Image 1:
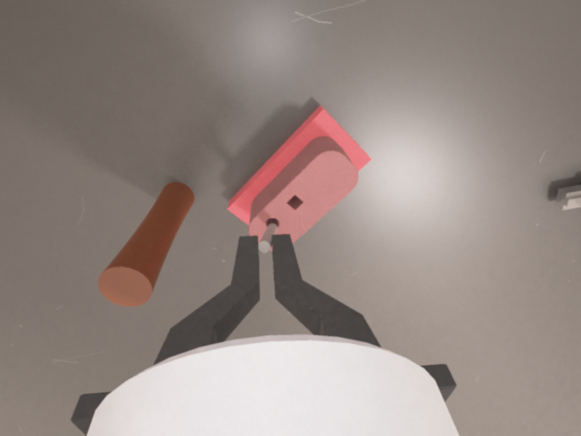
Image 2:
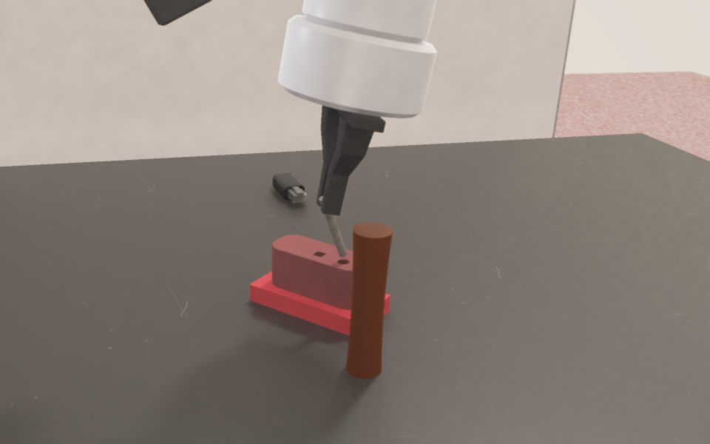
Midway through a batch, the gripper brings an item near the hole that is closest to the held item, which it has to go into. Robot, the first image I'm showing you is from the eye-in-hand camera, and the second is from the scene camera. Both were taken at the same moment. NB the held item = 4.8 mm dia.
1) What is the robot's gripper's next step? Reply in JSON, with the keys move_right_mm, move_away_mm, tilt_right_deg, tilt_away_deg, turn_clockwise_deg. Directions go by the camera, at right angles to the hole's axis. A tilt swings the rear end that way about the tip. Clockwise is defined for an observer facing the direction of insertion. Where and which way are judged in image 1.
{"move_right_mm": 0.0, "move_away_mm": 0.0, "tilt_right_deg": 5, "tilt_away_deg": 21, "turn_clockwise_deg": 0}
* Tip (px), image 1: [272, 228]
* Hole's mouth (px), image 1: [272, 224]
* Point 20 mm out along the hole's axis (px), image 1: [272, 246]
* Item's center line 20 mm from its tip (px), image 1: [268, 236]
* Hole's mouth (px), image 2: [343, 261]
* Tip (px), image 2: [343, 255]
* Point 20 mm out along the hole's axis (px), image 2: [344, 229]
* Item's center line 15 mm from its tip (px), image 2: [335, 233]
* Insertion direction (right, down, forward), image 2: [-0.05, 0.92, 0.38]
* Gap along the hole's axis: 3.9 mm
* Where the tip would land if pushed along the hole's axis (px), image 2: [343, 261]
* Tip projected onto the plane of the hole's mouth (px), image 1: [272, 224]
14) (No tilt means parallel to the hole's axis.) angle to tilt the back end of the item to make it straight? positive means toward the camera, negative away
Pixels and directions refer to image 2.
-9.7°
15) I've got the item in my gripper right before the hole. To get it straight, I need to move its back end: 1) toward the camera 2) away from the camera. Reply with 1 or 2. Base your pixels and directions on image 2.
2
